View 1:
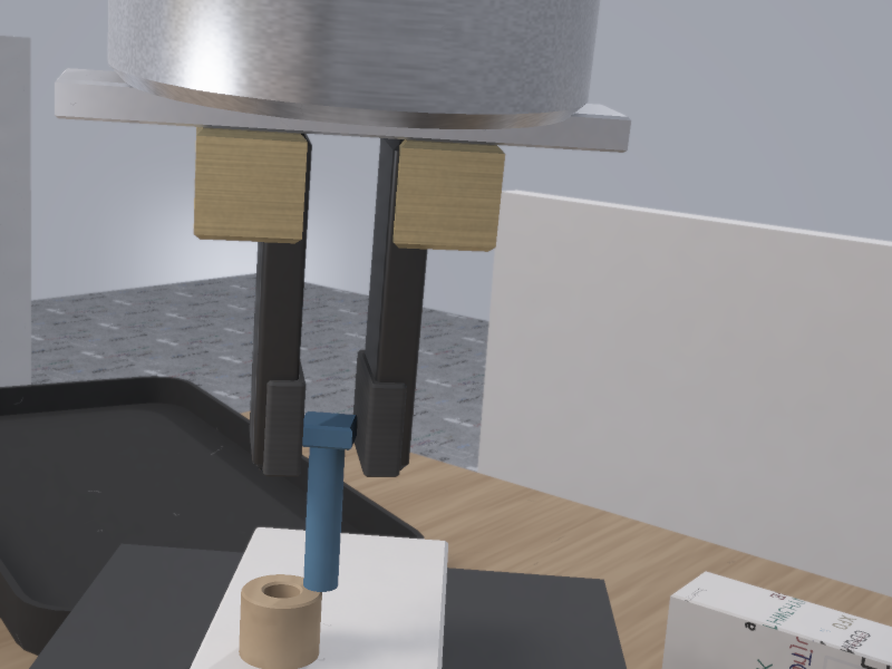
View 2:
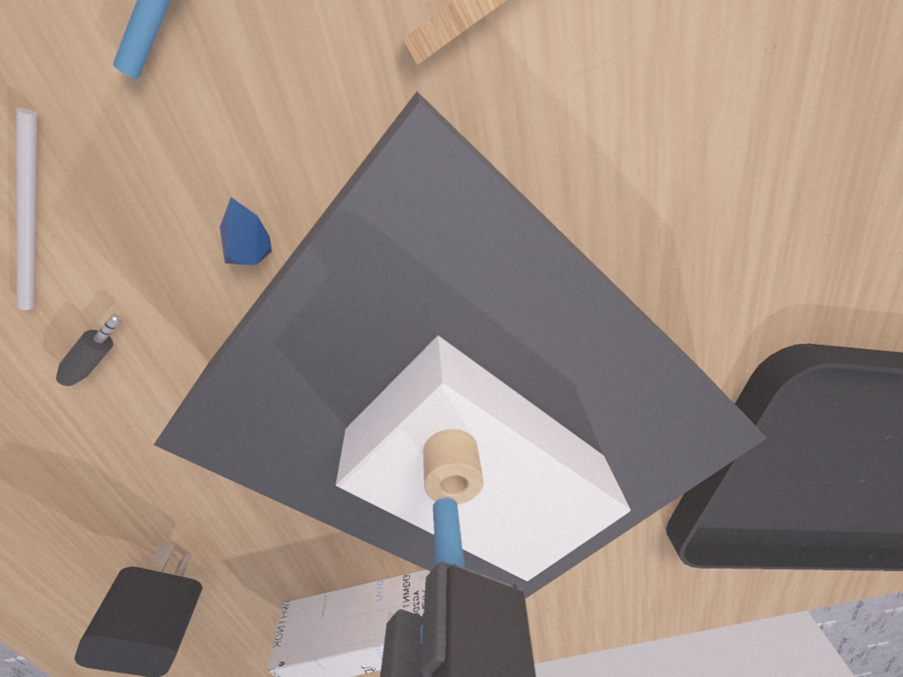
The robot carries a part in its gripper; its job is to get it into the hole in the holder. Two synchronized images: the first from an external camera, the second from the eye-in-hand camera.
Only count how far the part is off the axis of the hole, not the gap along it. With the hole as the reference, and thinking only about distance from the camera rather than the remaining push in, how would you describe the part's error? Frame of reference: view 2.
Further from the camera than the target

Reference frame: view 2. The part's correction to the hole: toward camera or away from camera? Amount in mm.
Toward camera, 6.8 mm.

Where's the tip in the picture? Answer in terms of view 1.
(320, 584)

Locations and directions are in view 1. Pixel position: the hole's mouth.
(282, 589)

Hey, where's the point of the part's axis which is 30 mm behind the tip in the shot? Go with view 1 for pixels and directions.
(328, 427)

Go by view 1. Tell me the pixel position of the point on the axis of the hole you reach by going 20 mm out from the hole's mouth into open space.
(286, 484)

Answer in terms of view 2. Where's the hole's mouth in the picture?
(454, 486)

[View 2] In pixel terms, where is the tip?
(445, 506)

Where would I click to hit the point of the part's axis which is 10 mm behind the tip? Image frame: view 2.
(448, 542)

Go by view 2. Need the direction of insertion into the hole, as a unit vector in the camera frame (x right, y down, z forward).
[-0.08, -0.50, 0.86]

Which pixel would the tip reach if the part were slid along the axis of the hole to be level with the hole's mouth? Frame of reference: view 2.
(445, 505)

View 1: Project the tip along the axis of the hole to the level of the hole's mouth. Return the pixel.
(320, 585)

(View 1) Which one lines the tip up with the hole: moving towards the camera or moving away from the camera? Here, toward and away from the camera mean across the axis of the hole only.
Towards

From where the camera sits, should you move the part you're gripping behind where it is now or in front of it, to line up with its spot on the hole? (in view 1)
In front

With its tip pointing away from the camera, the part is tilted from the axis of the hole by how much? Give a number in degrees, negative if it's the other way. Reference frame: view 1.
0

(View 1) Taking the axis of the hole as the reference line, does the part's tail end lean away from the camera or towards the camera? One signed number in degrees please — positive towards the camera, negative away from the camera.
0
